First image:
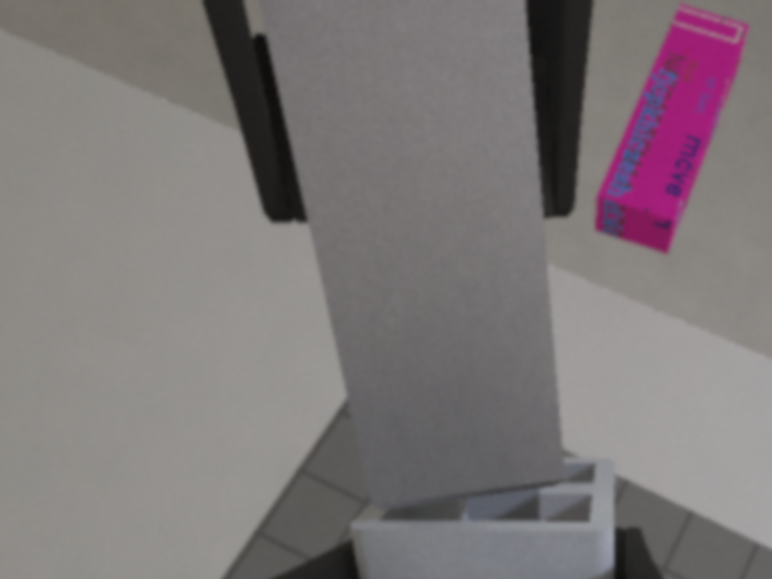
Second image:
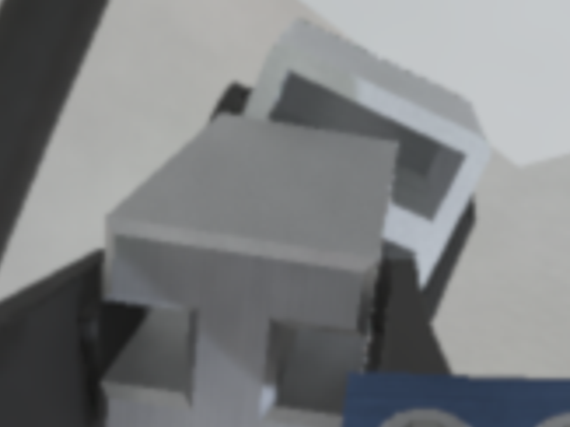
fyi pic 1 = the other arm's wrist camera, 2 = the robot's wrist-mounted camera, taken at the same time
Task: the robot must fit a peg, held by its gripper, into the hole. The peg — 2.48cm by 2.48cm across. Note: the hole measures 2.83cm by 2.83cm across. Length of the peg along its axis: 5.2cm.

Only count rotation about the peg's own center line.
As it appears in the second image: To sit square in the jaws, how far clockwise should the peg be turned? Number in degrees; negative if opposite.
-7
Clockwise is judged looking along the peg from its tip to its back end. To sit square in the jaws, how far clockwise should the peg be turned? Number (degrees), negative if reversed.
+7
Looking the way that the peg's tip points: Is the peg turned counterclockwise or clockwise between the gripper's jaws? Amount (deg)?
Clockwise, 7°
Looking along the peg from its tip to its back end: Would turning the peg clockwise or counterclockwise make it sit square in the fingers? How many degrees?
Clockwise, 7°
